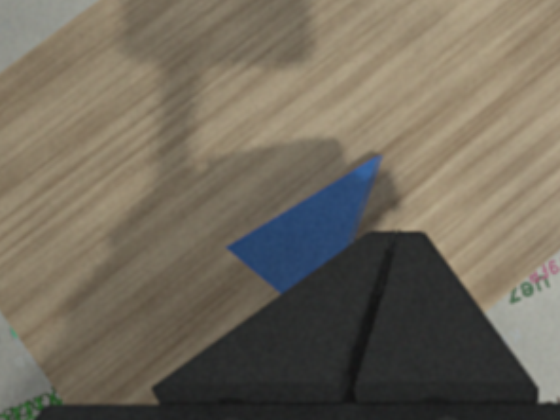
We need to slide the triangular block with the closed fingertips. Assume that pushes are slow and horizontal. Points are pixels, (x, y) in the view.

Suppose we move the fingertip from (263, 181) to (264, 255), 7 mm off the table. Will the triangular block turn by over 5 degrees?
Yes.
